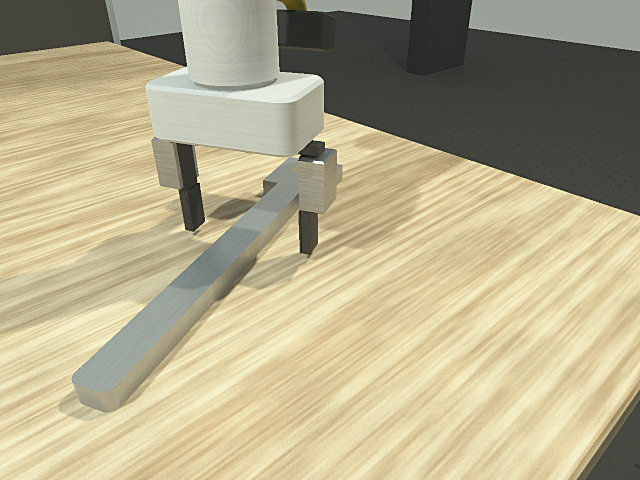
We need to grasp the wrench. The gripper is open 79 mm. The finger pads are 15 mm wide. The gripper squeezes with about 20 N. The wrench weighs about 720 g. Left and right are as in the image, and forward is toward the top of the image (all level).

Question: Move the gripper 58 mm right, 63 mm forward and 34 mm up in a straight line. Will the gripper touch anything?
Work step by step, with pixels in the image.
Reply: Path of the gripper's tip: [250, 236] to [333, 154]
Height above the table: 6 mm to 40 mm
Nothing is in the way.
Answer: No.
